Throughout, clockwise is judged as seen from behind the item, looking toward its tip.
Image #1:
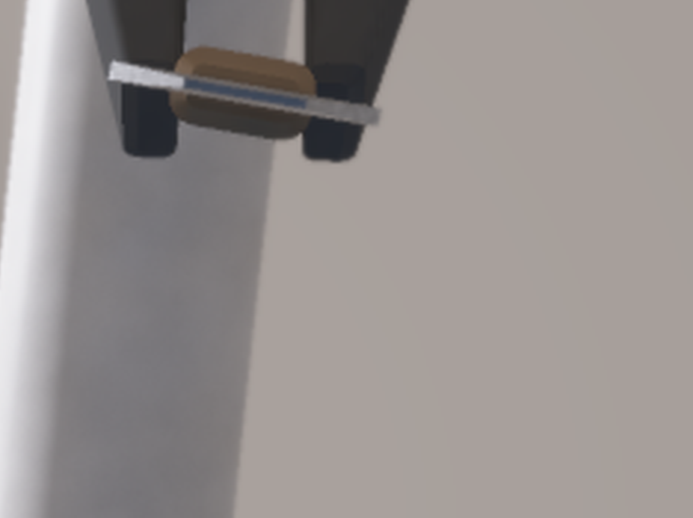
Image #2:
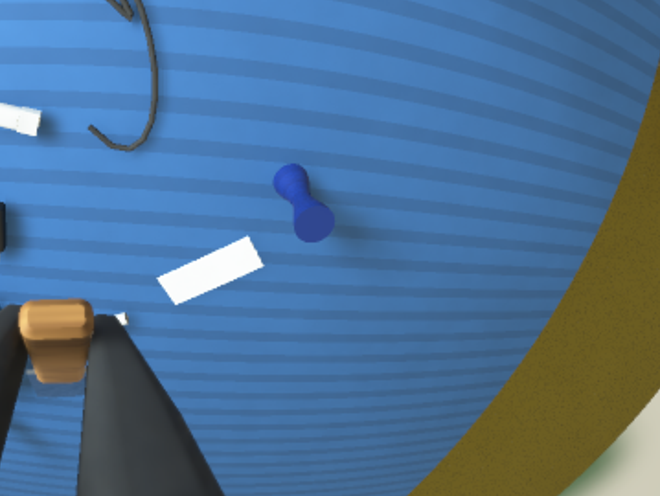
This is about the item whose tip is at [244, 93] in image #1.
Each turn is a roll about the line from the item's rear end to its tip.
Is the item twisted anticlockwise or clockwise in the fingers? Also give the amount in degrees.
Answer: Anticlockwise, 8.8°
